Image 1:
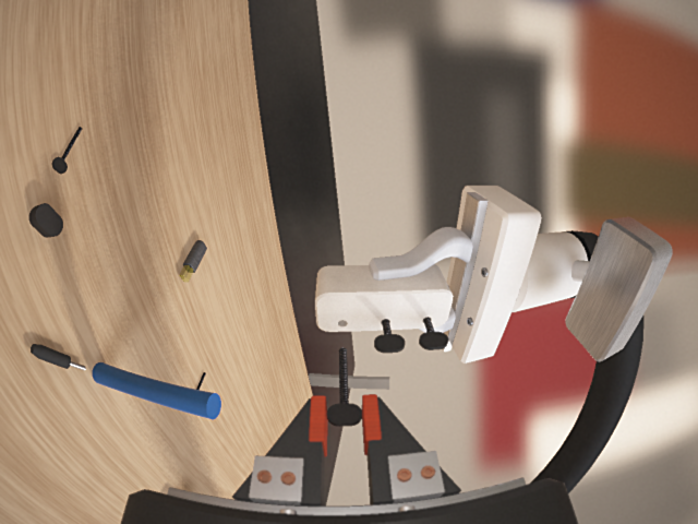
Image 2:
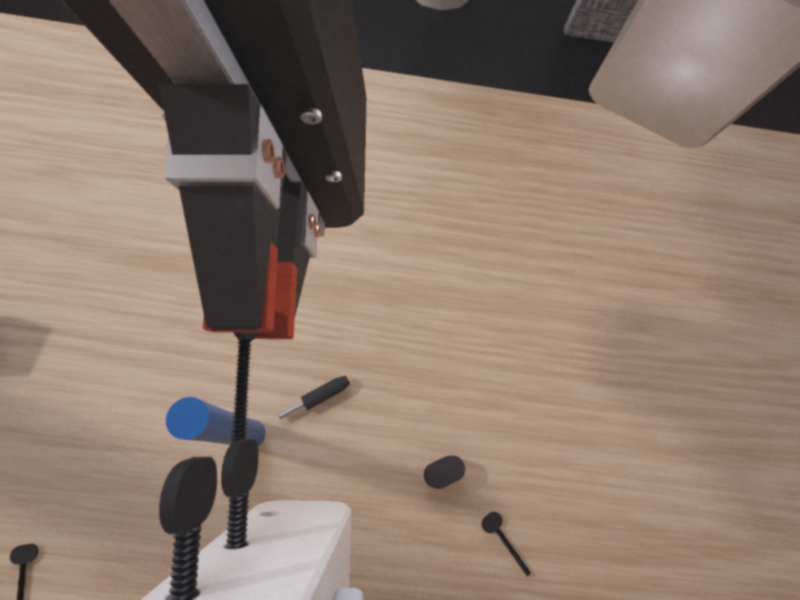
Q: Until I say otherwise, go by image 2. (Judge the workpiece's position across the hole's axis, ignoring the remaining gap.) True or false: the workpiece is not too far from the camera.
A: False

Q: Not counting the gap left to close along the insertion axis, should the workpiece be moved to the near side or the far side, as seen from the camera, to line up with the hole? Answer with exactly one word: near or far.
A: near

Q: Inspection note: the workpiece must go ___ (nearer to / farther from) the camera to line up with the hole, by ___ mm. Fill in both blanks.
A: Nearer to, 3 mm

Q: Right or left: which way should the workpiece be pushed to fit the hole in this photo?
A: It should be pushed to the right.

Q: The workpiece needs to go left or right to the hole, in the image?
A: Right
